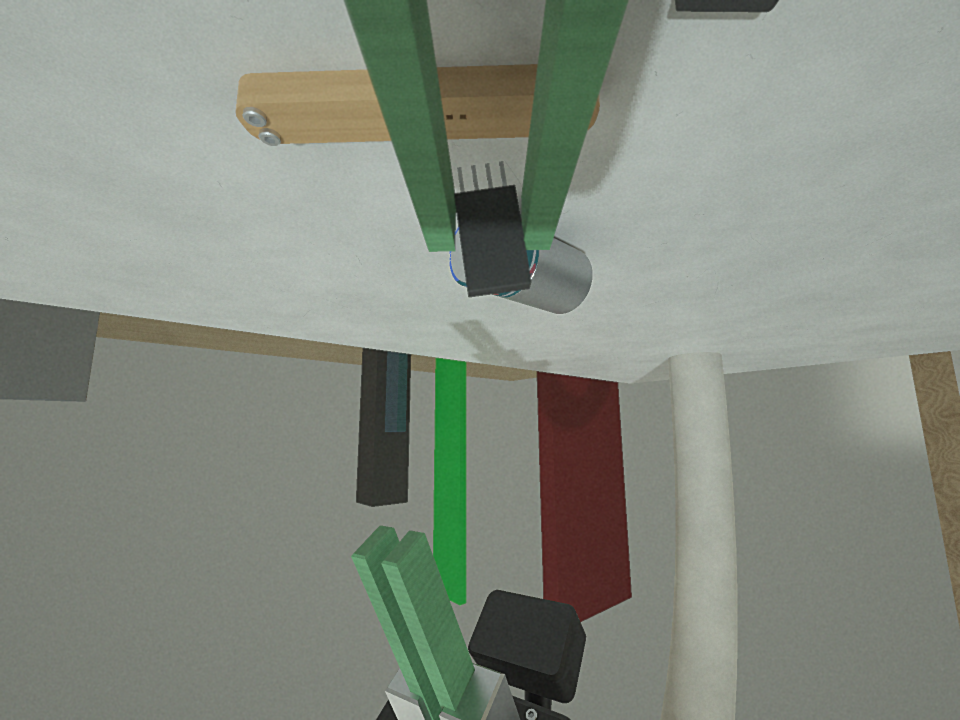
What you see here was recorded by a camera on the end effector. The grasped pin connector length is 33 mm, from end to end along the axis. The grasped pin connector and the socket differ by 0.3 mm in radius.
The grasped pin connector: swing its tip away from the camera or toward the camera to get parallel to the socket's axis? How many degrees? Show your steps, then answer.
If it were straight, the grasped pin connector would be seen about 55° from end-on
It's seen about 55° from end-on
Its rear end leans 55 - 55 = 0°
So: 0 degrees
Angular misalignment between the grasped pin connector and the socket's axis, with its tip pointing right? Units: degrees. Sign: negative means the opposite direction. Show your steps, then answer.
Tip at (480, 165)
30 mm back along its center line: (497, 279)
If it were straight, that would be at (480, 280)
The difference has a component of 16.6 px right
At about 4.22 px/mm, that's 16.6 / 4.22 = 3.9 mm
Its rear end leans asin(3.9 / 30) = 7° that way, so its tip points left
So: -7
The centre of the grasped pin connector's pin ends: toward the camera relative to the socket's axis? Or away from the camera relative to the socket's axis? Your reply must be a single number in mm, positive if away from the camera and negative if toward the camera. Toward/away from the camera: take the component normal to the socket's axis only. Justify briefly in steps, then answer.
Tip at (480, 165), socket at (443, 117)
Gap along the axis ≈ 16.7 mm
Pushed straight in, it lands at (479, 106)
Its miss has a component of 12.5 px toward the camera
Scale that way ≈ 2.9 px/mm
Offset = 12.5 / 2.9 = 4.3 mm
So: -4.3
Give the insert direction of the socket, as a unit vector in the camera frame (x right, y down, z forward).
[-0.01, -0.98, 0.17]
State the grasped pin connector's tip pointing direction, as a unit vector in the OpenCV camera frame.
[-0.14, -0.98, 0.17]
